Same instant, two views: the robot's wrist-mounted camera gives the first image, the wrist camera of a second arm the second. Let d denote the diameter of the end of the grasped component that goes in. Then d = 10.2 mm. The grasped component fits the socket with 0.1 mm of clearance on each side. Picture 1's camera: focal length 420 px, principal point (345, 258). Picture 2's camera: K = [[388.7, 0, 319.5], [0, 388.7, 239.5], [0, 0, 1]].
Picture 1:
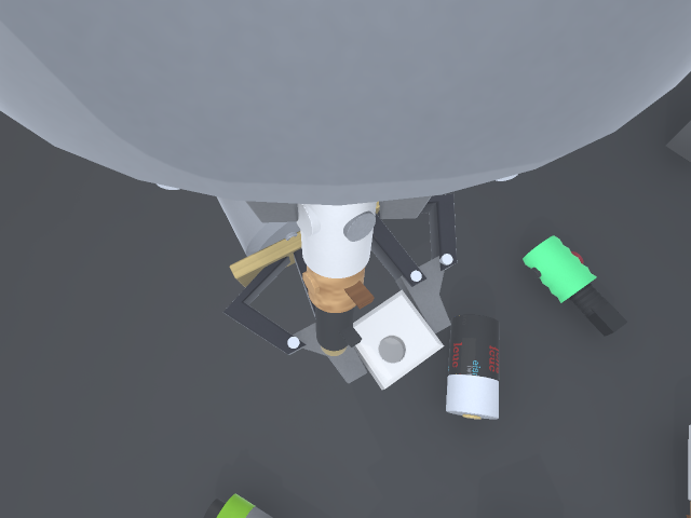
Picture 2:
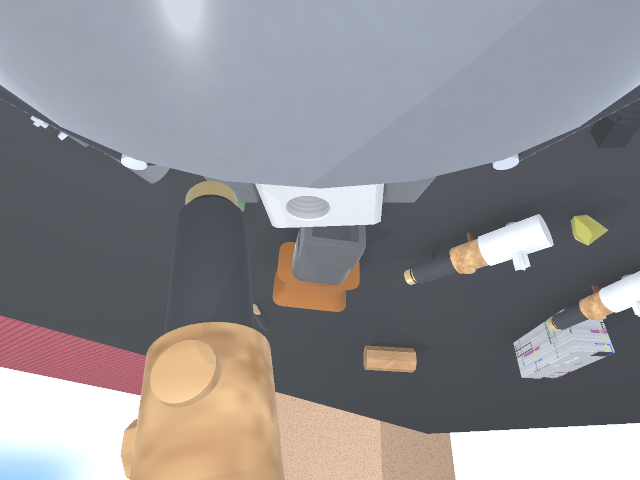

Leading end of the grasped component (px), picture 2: (212, 200)
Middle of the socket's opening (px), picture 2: (308, 208)
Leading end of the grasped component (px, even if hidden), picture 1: (333, 344)
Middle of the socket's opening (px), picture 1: (392, 348)
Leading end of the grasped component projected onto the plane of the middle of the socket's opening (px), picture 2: (215, 178)
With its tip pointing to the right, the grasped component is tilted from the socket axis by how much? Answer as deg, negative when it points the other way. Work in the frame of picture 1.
-2
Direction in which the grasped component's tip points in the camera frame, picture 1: [-0.03, 0.63, 0.77]
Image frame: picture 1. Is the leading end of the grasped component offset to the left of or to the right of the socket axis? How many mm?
22 mm left
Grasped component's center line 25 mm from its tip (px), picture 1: (334, 308)
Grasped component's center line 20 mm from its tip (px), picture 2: (211, 274)
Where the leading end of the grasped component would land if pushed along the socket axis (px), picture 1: (334, 346)
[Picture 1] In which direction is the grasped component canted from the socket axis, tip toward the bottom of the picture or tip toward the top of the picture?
Down
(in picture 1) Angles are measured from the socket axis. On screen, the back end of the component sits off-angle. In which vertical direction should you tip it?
Down
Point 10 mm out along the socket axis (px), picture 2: (306, 246)
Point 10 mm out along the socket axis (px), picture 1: (395, 345)
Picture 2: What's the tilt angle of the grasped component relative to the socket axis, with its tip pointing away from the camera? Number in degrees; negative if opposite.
19
